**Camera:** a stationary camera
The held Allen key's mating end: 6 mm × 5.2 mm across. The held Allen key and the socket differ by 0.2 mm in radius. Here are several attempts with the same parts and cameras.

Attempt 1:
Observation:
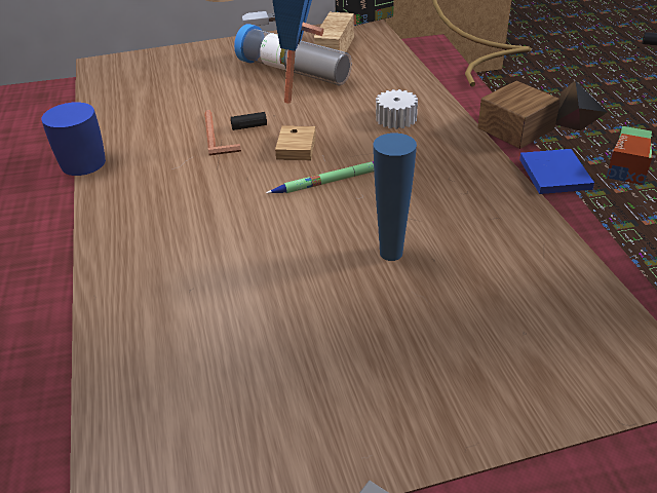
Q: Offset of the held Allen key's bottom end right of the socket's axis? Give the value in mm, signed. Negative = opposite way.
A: -3
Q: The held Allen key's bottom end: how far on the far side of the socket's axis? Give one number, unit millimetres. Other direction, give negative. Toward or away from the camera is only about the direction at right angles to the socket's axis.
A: 0
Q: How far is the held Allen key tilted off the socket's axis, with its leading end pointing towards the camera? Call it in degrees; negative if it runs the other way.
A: -3.6

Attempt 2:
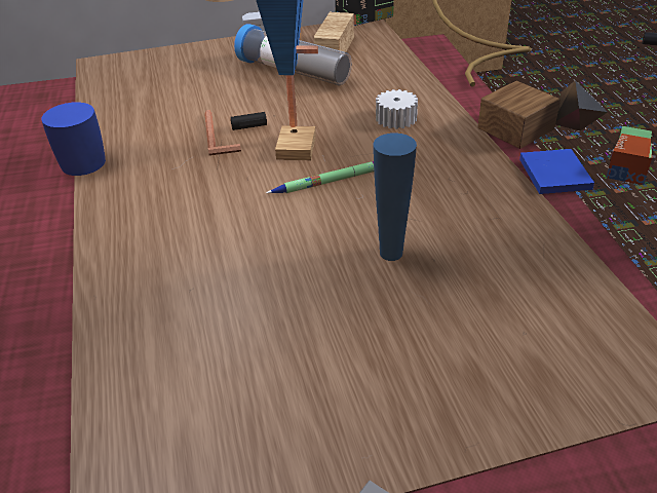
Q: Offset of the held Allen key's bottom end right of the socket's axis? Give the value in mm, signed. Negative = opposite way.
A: 0
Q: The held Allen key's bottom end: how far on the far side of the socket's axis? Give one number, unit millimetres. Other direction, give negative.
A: 0
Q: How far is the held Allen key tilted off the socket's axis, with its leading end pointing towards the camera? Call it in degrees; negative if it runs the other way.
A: 0.0

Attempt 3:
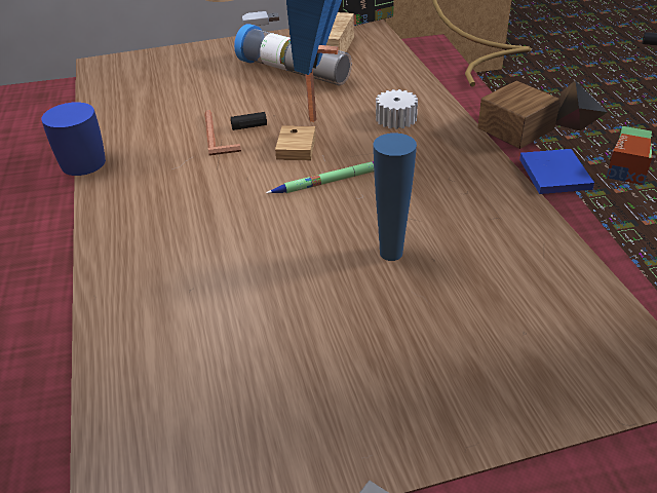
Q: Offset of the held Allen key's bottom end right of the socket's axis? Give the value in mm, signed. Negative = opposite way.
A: +15
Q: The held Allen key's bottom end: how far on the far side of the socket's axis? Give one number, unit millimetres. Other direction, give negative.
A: -2
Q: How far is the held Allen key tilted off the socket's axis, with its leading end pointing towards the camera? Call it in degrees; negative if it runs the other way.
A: -7.2

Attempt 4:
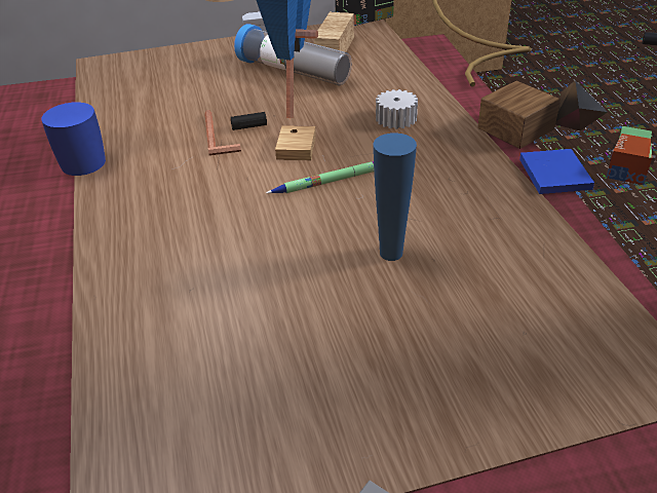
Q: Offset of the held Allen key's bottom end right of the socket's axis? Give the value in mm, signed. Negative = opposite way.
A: -2
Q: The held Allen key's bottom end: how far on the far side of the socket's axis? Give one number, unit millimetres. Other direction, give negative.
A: 0
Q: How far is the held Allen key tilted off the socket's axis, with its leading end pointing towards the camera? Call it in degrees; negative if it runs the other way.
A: +19.8

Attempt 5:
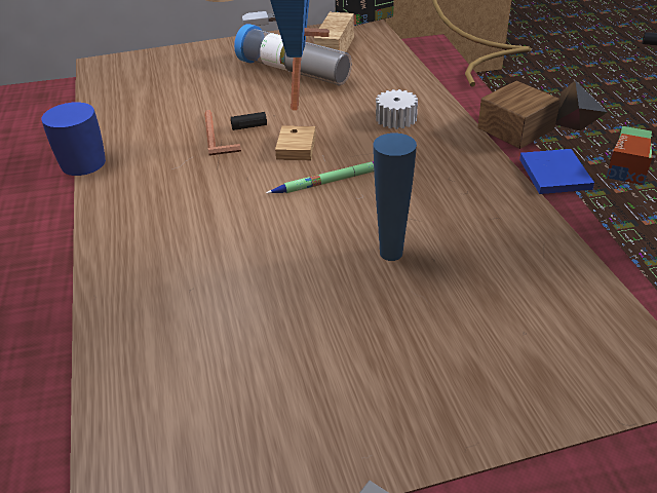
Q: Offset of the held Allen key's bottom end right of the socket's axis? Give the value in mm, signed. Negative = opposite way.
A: +2
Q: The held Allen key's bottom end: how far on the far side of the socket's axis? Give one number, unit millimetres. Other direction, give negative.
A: +5
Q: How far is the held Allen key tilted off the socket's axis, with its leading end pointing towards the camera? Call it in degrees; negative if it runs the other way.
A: -1.3
